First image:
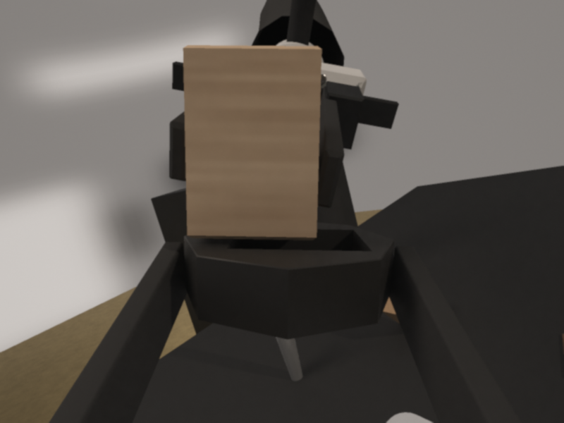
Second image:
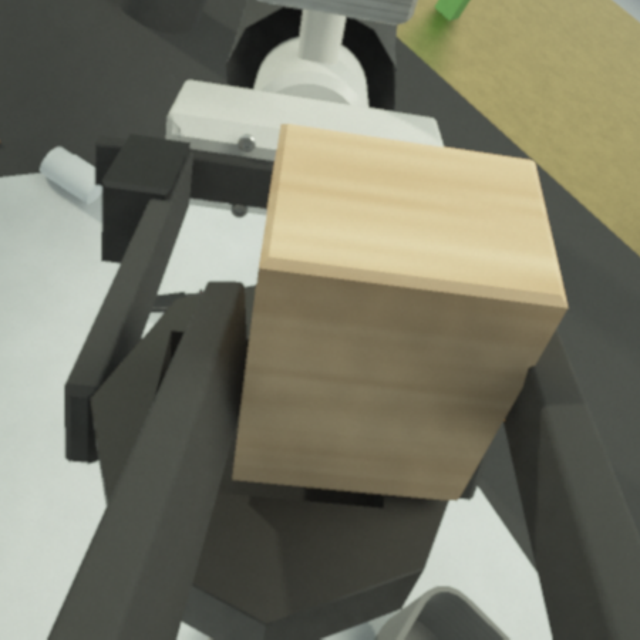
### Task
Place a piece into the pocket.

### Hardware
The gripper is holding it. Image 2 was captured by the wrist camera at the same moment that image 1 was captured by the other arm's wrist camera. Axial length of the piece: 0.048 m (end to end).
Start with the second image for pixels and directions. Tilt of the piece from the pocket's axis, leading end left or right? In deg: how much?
0°
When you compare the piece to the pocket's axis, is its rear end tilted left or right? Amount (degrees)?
0°
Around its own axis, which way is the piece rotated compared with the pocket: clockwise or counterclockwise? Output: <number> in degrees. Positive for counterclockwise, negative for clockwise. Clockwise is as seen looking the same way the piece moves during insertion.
0
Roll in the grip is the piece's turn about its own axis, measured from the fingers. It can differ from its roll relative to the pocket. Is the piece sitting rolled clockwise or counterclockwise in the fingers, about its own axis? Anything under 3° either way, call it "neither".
neither
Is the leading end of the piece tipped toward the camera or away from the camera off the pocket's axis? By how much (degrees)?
0°
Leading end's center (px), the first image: [255, 230]
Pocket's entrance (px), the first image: [298, 238]
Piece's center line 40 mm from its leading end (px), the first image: [256, 89]
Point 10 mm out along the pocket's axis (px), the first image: [298, 204]
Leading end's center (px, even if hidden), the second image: [348, 419]
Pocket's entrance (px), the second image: [270, 413]
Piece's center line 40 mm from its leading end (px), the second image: [400, 251]
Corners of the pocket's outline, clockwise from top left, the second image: [171, 330], [383, 355], [383, 508], [132, 485]
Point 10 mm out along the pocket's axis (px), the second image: [276, 378]
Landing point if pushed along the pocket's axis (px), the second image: [346, 425]
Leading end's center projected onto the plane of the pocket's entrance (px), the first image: [255, 236]
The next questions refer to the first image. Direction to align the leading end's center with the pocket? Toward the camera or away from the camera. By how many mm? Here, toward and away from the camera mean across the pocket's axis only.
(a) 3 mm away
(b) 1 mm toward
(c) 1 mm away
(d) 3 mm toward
b
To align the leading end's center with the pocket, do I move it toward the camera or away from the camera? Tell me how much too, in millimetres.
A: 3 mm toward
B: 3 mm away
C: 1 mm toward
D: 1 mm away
C
